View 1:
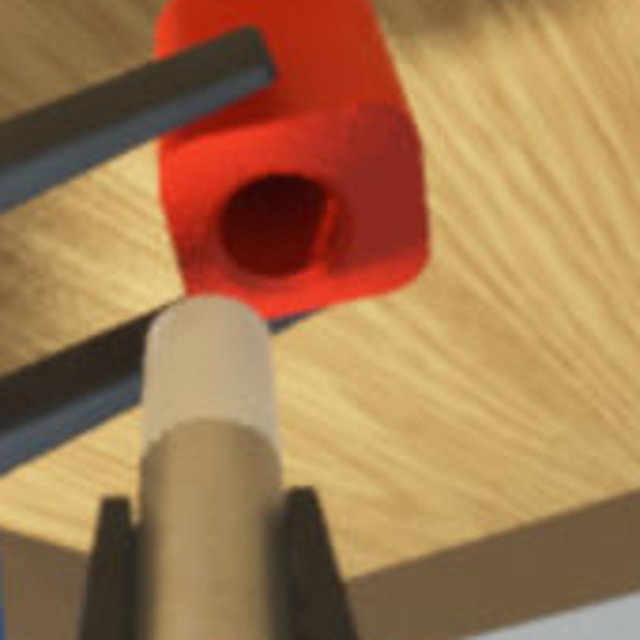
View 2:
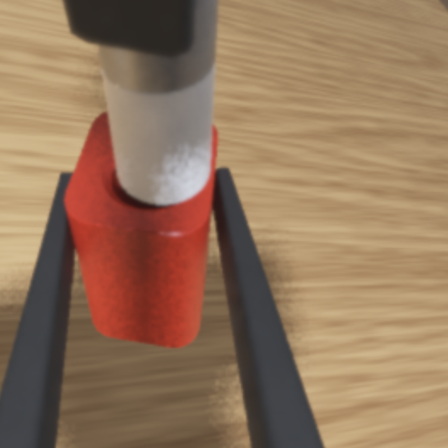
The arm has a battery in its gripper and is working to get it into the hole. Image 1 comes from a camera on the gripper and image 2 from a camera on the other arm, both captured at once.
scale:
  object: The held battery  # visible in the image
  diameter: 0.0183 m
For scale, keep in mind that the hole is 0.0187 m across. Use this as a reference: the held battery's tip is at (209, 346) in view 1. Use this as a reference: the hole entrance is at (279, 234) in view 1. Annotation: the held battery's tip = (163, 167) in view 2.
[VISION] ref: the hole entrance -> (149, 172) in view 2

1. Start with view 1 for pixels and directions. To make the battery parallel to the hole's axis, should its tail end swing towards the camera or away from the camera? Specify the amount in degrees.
away, 1°

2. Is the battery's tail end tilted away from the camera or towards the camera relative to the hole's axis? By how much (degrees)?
towards, 1°

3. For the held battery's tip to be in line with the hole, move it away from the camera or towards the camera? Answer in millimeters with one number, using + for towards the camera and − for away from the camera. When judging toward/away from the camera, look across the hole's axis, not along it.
6.9

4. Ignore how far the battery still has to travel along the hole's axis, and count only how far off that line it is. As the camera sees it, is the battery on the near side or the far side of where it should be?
the far side
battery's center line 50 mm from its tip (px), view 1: (212, 608)
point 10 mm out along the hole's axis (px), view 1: (285, 270)
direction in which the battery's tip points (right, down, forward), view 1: [0.01, -0.66, 0.75]
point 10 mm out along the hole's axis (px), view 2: (147, 143)
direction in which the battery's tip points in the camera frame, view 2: [0.07, 0.70, 0.71]
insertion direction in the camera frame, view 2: [0.05, 0.72, 0.70]
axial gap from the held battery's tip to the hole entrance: 17.0 mm
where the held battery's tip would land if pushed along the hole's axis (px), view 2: (164, 219)
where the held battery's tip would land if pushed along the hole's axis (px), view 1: (205, 280)

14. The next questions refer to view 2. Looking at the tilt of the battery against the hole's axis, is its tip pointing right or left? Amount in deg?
right, 1°

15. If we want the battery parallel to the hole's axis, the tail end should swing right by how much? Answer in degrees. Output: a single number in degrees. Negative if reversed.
1

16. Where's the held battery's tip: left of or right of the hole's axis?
right
